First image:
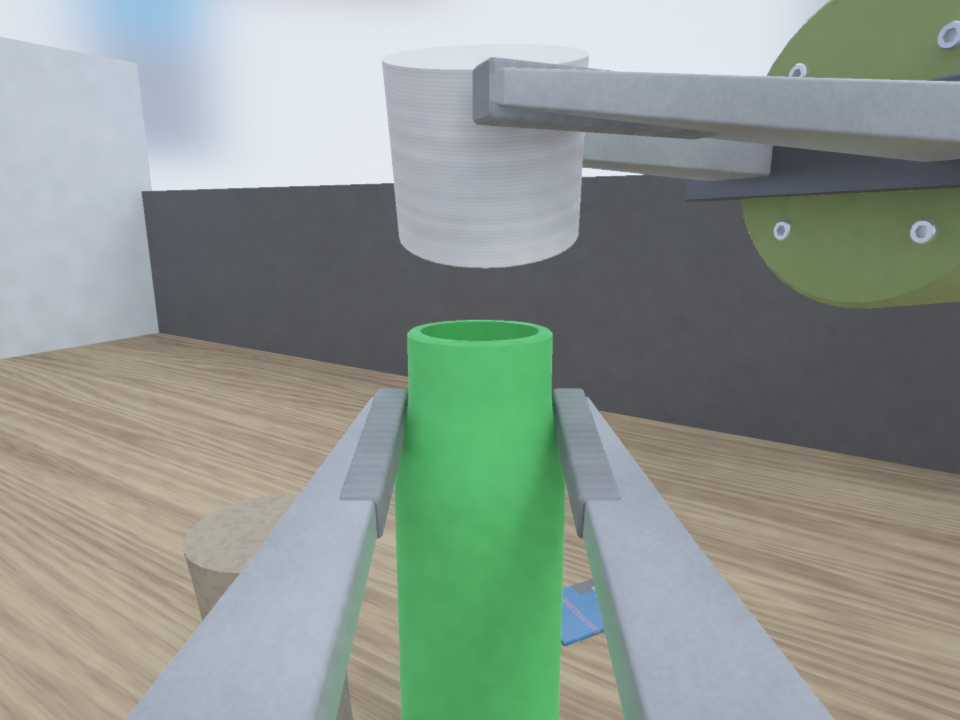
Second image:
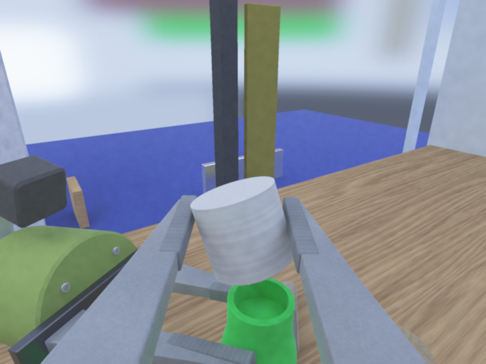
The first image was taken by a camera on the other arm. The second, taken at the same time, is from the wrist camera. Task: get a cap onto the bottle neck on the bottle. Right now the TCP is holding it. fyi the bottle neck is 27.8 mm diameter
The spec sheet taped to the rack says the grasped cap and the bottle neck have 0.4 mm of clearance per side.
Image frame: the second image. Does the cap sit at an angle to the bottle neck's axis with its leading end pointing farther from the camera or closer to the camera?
closer
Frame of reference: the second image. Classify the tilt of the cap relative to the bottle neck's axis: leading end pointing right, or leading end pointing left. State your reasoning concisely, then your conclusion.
Leading end at (254, 261)
20 mm back along its center line: (239, 214)
If it were straight, that would be at (256, 215)
The difference has a component of 17.2 px left
At about 2.71 px/mm, that's 17.2 / 2.71 = 6.3 mm
Its back end leans asin(6.3 / 20) = 18° that way, so its leading end points right
Answer: right
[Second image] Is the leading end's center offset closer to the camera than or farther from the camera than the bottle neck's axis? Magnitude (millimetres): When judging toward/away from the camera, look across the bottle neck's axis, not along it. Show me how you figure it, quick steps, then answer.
The second image: leading end at (254, 261), bottle neck at (260, 297)
The first image: leading end at (488, 232), bottle neck at (479, 330)
Let g be the gap along the axis, d the offset away from the second image's camera, and s the offset to the right in the second image
s ≈ -3.4 mm
In the second image it looks 13.1 mm out along the axis: 0.73 g + 0.68 d + 0.01 s = 13.1
In the first image it looks 17.6 mm out along the axis: 0.99 g - 0.05 d + 0.15 s = 17.6
Solving: g = 18.3 mm, d = -0.3 mm
Answer: closer, 0.3 mm
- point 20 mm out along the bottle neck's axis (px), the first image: (479, 223)
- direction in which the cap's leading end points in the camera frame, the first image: [0.03, 0.85, 0.53]
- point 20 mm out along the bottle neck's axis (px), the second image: (263, 257)
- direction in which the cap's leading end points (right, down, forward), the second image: [0.29, 0.93, 0.22]
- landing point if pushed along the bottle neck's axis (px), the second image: (252, 298)
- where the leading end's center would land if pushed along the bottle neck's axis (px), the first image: (488, 332)
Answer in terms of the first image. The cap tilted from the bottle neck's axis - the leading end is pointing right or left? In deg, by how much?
right, 1°
